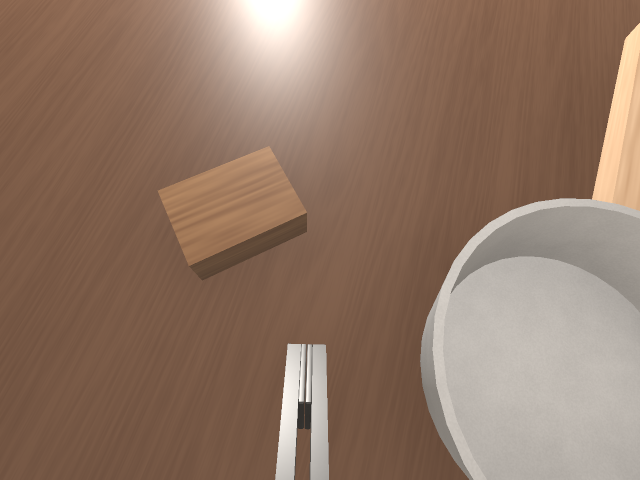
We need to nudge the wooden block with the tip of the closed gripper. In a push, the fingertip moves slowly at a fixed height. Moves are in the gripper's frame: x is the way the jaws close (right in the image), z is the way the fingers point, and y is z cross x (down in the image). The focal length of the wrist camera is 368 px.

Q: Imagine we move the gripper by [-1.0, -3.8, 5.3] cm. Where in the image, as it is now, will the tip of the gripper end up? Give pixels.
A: [290, 213]

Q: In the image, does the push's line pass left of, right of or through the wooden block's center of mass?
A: Right of it

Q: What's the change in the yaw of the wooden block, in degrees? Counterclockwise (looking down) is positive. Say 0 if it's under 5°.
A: 24

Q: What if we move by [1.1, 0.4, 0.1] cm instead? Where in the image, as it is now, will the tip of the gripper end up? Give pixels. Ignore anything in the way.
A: [331, 361]

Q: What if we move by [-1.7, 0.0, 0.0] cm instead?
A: [265, 355]

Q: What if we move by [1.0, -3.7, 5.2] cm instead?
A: [332, 219]
